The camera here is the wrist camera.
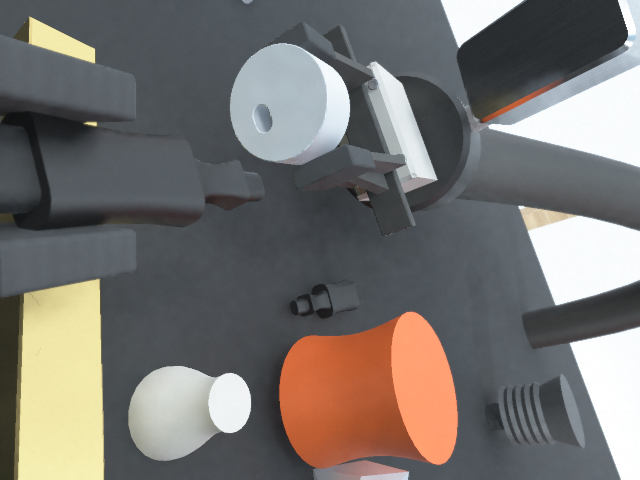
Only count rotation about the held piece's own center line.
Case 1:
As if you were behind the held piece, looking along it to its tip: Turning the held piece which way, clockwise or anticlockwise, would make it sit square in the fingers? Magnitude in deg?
24° clockwise
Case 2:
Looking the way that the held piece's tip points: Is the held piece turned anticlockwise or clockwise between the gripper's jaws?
Anticlockwise
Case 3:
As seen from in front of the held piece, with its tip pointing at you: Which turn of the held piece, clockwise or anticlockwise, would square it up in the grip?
Anticlockwise
